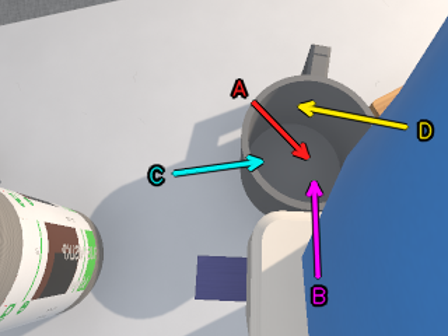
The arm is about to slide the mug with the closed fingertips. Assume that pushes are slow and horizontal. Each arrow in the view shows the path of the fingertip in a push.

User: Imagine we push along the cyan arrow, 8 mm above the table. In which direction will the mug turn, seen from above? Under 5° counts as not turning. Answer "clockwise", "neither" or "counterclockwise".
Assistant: neither
